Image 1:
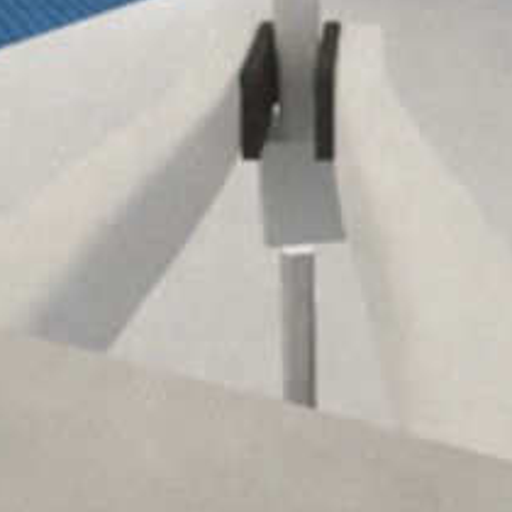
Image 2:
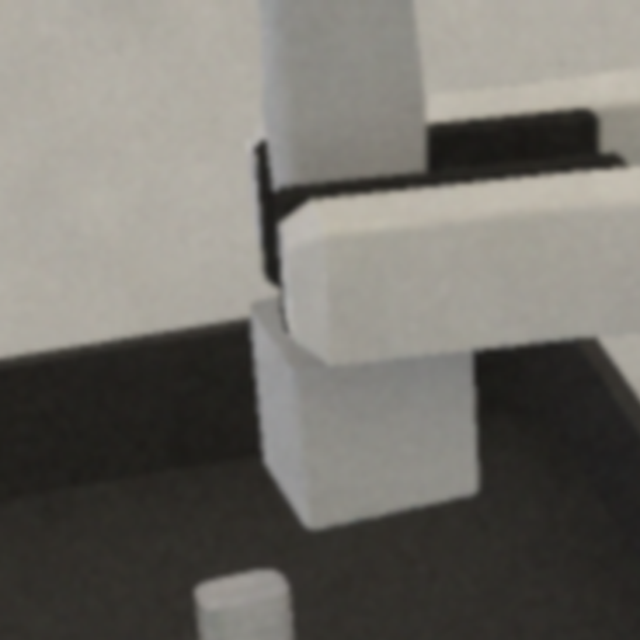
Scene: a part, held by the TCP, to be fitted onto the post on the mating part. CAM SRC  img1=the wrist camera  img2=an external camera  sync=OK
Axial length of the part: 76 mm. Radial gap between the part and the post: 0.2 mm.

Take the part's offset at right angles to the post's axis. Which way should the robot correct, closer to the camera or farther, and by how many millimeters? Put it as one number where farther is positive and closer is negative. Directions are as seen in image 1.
+9.6 mm
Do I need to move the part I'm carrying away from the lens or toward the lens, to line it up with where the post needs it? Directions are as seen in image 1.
I need to move it away from the lens.
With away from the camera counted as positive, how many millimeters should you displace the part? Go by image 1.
9.6 mm
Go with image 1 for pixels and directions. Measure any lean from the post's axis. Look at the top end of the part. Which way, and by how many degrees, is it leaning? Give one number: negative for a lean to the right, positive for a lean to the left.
+2°
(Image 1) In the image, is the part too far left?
No
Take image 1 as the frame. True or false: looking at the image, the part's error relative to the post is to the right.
True
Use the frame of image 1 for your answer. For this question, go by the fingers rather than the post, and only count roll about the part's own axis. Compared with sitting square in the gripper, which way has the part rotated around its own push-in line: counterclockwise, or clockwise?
It has rotated counterclockwise, by 8 degrees.
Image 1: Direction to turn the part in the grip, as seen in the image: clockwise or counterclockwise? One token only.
clockwise
